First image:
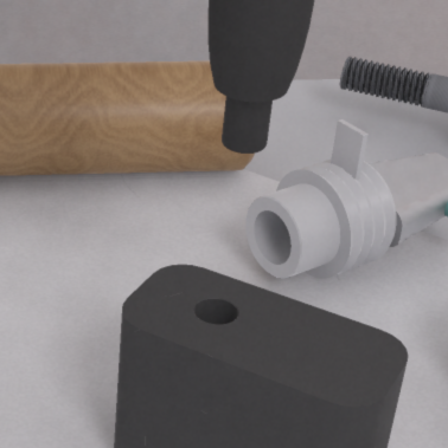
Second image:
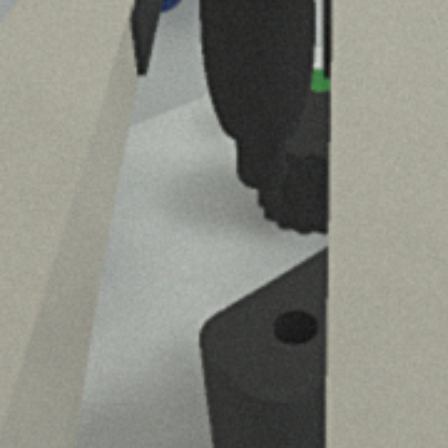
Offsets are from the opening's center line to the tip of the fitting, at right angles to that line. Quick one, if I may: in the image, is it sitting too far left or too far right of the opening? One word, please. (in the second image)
left

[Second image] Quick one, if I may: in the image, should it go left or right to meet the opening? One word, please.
right

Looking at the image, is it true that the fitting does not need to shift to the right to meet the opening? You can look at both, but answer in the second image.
No

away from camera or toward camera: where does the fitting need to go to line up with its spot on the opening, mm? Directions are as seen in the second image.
toward camera, 3.8 mm
